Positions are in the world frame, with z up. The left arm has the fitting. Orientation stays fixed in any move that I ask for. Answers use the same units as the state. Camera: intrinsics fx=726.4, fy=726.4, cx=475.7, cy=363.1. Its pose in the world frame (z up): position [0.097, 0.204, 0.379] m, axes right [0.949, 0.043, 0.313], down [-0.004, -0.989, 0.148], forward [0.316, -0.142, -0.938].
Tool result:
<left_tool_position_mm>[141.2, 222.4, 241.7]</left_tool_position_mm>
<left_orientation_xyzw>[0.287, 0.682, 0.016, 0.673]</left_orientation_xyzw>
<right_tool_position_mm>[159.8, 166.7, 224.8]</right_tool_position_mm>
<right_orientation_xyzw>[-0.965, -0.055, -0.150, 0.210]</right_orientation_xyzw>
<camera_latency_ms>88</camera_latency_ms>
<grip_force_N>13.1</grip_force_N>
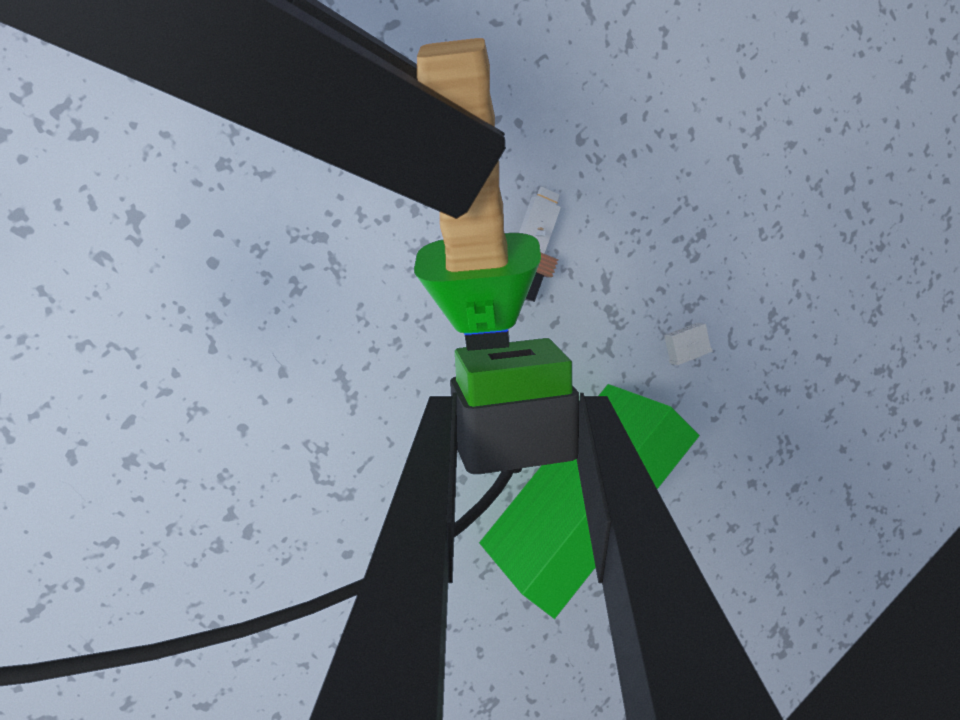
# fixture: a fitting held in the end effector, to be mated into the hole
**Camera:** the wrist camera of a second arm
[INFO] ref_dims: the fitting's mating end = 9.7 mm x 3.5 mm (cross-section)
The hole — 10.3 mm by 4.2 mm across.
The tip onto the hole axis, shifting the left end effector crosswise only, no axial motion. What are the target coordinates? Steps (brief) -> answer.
Now at [141.2, 222.4, 241.7]
Move by [5.2, 0.7, 0.6]
x: 141.2 + 5.2 = 146.4
y: 222.4 + 0.7 = 223.1
z: 241.7 + 0.6 = 242.3
Answer: [146.4, 223.1, 242.3]
